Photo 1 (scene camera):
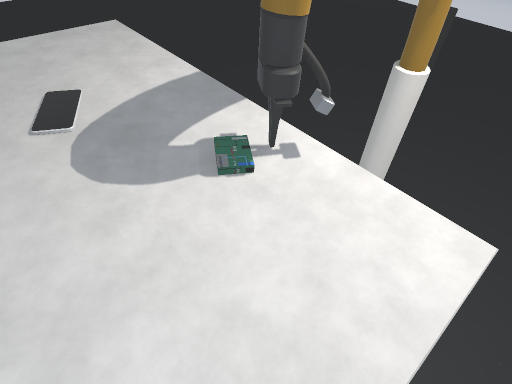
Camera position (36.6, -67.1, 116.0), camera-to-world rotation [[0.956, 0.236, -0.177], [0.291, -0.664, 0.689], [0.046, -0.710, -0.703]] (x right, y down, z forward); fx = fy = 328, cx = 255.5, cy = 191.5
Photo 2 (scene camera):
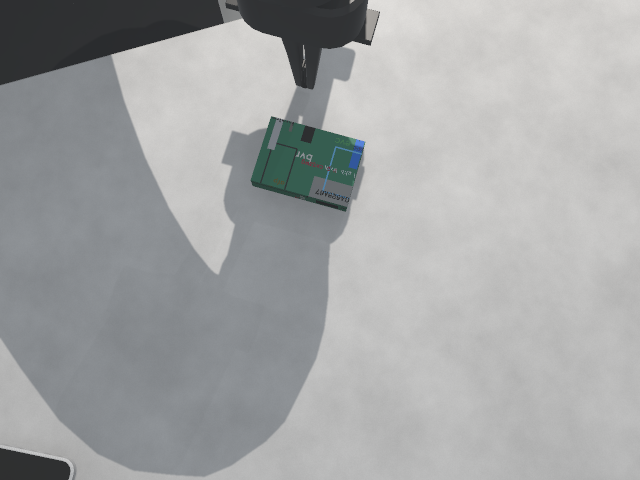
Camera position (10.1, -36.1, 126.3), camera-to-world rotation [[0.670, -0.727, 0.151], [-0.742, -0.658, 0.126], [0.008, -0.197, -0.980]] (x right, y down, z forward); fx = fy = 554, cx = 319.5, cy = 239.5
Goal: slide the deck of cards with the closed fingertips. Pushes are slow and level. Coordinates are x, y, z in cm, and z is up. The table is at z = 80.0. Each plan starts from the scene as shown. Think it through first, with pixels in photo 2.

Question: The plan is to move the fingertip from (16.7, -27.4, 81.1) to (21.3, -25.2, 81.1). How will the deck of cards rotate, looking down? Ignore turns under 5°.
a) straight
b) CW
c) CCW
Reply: Center of mass: (308, 164)
Path: (291, 219) to (308, 164)
The line of the push goes through the center of mass.
That leaves almost no lever to turn it.
Answer: a

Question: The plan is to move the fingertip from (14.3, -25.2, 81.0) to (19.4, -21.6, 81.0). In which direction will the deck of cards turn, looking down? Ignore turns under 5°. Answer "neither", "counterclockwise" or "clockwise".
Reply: Center of mass: (308, 164)
Path: (252, 224) to (262, 153)
Looking along the push, its line passes 4.0 cm left of the center of mass.
Pushing on the left turns it clockwise.
Answer: clockwise

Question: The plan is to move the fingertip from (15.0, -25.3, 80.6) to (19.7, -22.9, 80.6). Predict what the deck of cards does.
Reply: Center of mass: (308, 164)
Path: (258, 219) to (276, 163)
Looking along the push, its line passes 2.7 cm left of the center of mass.
Pushing on the left turns it clockwise.
Answer: It slides, and turns clockwise by about 25° (seen from above).

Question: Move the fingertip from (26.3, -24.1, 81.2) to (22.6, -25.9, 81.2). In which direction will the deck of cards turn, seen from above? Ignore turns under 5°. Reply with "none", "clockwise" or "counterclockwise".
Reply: Center of mass: (308, 164)
Path: (337, 115) to (324, 158)
Looking along the push, its line passes 1.2 cm left of the center of mass.
Pushing on the left turns it clockwise.
Answer: clockwise

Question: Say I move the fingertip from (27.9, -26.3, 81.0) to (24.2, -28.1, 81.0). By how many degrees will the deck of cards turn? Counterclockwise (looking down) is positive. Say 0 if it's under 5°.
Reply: Center of mass: (308, 164)
Path: (368, 119) to (356, 162)
Looking along the push, its line passes 3.9 cm left of the center of mass.
Pushing on the left turns it clockwise.
Answer: -18
